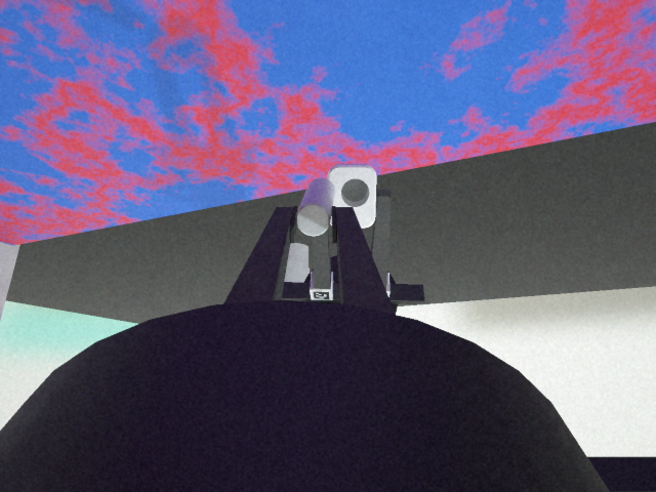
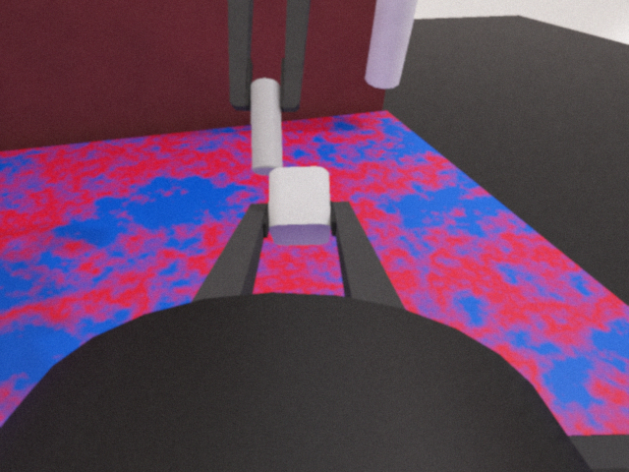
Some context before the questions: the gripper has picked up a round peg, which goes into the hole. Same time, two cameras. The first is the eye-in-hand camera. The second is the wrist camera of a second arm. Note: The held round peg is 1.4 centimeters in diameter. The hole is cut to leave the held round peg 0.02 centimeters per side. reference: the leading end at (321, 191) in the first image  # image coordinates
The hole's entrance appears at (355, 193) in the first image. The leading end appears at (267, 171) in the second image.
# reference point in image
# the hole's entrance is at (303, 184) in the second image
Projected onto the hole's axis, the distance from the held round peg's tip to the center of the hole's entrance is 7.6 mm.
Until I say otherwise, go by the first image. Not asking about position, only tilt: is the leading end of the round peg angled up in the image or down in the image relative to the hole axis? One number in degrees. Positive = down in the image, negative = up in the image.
-9
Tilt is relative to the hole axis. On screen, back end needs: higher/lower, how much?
Higher, 9°
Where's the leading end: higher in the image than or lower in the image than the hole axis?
Higher
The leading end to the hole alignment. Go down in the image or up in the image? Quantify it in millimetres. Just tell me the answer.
Down, 1.6 mm
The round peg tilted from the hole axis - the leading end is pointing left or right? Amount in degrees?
Right, 1°
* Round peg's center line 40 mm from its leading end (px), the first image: (313, 218)
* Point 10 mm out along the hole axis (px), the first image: (355, 195)
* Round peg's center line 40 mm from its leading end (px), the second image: (265, 90)
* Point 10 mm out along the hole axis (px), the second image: (303, 164)
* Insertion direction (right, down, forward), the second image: [0.02, 0.96, -0.27]
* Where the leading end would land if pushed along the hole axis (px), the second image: (267, 186)
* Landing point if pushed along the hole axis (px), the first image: (322, 189)
